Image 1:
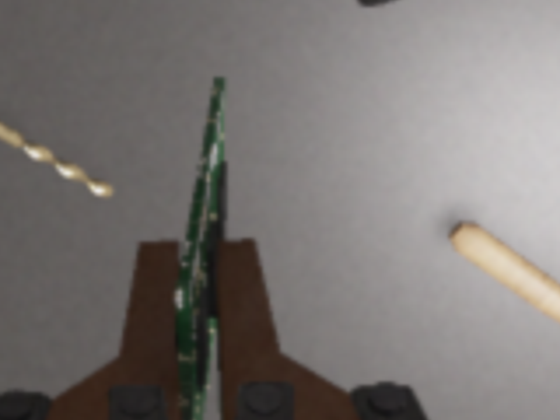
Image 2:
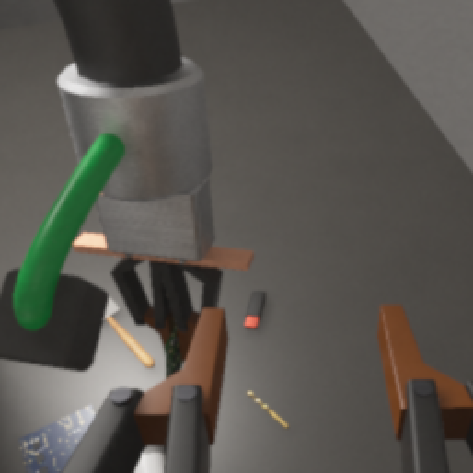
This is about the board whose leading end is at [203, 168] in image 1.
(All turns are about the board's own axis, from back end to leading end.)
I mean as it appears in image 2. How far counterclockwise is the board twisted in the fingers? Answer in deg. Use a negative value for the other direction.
-7
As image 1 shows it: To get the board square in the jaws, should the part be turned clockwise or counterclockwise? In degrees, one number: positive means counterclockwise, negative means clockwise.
7
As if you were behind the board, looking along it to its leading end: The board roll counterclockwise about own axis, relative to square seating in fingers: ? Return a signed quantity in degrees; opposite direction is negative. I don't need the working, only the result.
7
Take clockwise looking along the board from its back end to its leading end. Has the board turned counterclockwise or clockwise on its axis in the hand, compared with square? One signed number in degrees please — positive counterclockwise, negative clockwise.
7
